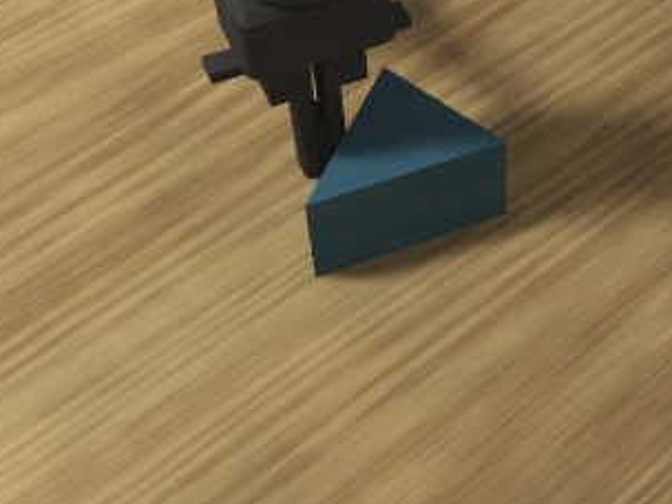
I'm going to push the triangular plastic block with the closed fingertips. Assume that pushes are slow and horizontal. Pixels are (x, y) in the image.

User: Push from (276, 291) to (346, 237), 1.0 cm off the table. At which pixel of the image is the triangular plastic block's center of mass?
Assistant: (402, 172)

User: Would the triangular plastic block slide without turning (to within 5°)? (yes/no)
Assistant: yes
